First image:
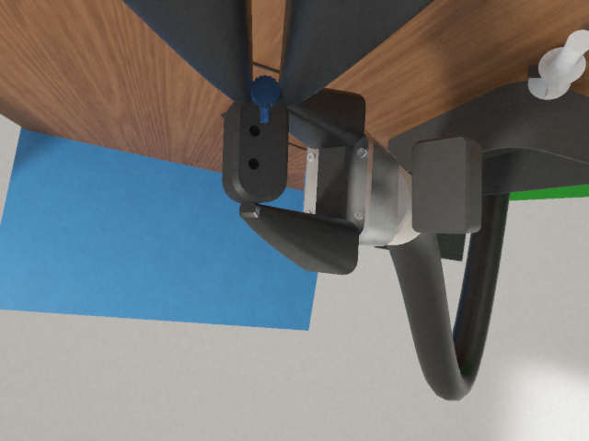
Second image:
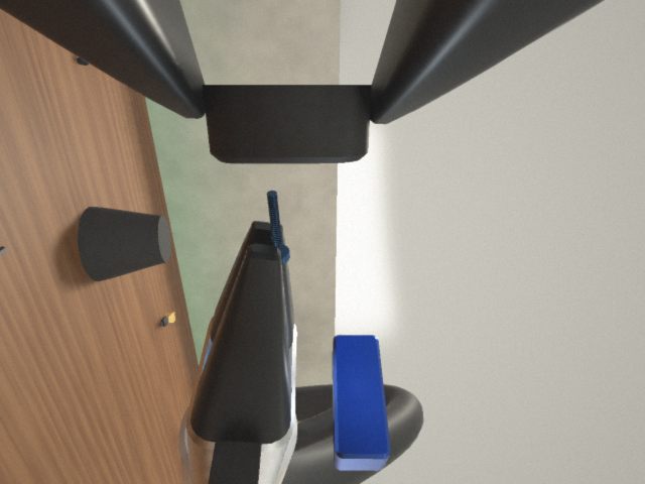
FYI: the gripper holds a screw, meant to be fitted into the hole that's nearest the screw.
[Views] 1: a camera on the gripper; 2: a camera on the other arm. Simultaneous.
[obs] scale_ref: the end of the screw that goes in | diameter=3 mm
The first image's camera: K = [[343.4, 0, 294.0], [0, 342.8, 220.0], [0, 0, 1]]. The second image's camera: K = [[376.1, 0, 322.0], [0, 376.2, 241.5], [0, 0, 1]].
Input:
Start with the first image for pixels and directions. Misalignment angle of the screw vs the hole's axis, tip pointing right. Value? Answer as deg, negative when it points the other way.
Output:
+18
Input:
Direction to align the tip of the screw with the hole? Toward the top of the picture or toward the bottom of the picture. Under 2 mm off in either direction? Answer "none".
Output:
none
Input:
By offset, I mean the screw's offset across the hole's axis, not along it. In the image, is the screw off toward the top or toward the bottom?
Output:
Top
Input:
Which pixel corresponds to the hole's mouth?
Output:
[254, 130]
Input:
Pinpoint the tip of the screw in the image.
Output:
[264, 118]
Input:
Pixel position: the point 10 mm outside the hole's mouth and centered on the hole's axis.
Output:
[264, 123]
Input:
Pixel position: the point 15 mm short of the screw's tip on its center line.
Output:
[265, 102]
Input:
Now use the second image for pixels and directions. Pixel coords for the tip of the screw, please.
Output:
[271, 192]
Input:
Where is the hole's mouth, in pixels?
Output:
[274, 155]
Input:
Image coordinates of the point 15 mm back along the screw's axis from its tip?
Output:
[276, 234]
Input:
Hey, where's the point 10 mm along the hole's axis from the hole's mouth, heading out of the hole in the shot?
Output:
[276, 192]
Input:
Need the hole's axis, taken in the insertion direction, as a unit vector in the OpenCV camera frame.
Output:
[0.00, -0.92, -0.39]
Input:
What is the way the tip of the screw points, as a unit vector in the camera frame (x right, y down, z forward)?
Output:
[0.00, -0.75, -0.66]
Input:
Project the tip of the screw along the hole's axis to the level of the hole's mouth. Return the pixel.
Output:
[269, 155]
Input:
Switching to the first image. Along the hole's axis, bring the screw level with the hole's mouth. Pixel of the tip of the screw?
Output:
[254, 126]
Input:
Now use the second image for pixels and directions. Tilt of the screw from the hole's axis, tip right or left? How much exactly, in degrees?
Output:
2° left
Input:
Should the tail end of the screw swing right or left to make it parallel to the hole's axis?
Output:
Left
